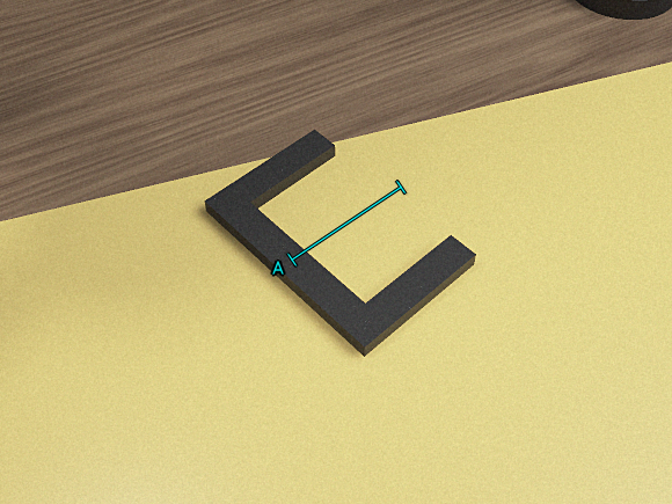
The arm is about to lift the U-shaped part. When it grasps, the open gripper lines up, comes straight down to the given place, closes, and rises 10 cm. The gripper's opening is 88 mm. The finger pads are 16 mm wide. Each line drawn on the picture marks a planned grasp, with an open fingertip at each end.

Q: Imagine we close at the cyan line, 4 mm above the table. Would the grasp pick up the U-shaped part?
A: No.
